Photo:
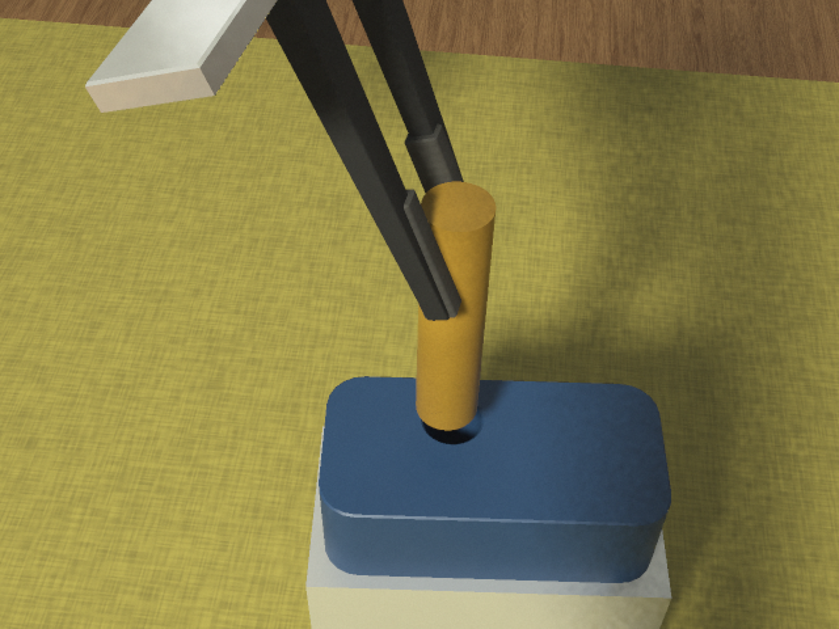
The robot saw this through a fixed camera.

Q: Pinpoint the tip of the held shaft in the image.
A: x=446, y=405
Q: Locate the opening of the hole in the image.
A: x=452, y=418
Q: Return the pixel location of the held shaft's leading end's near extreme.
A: x=445, y=430
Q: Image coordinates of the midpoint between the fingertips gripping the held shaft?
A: x=455, y=275
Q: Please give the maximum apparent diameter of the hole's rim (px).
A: 59
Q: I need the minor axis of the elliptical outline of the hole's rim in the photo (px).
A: 48
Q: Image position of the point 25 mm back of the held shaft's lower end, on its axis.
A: x=449, y=349
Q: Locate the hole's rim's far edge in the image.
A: x=453, y=394
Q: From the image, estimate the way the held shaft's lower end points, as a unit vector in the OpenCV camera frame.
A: [-0.02, 0.67, 0.74]
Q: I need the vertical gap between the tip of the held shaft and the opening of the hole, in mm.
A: 16.5
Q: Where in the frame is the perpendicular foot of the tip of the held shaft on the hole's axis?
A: x=454, y=385
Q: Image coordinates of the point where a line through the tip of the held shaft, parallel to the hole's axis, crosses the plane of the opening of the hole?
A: x=444, y=438
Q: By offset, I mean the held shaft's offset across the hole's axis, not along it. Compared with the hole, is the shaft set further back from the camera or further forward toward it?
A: Further forward
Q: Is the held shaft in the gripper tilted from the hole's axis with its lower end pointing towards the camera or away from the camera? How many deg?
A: 1° towards
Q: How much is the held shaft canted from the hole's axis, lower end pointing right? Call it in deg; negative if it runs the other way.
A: 0
